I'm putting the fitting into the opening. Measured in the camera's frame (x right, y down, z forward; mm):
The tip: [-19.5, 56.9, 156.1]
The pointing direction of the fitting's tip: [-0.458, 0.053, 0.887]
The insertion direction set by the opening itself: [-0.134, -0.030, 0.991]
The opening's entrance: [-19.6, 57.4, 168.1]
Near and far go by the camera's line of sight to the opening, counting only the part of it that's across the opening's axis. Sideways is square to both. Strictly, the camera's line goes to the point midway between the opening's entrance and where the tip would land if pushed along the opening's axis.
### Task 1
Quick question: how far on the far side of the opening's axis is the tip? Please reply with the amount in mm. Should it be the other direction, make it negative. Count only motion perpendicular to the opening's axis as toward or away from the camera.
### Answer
-0.9
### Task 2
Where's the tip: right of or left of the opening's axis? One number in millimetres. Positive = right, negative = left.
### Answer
-1.4
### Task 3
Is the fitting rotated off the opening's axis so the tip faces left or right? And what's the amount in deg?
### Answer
19.8° left
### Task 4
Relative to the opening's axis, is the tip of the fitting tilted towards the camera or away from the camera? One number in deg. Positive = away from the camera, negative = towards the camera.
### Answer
4.2
